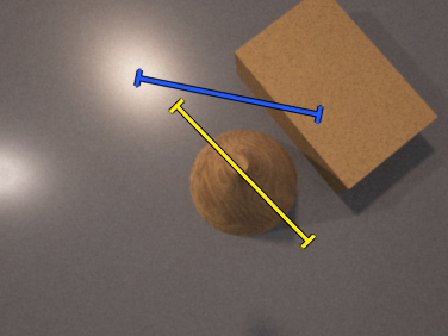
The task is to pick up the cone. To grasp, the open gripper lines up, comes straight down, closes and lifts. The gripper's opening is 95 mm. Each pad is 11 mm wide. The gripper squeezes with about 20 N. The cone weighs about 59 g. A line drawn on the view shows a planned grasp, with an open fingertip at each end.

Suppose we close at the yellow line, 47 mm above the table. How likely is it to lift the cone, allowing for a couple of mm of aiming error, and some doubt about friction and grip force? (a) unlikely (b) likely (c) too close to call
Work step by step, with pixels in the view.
Open fingertips: (176, 106) and (308, 241)
Way in: clear.
The fingers overlap it by 21 mm from their tips.
Width at the pads: 26 mm
Once gripped, the pads press on it about 25° from head-on.
Weight: about 59 g
Center of mass: (242, 178), 1 mm horizontally from the middle of where it's gripped
The pads can hold that.
Answer: b
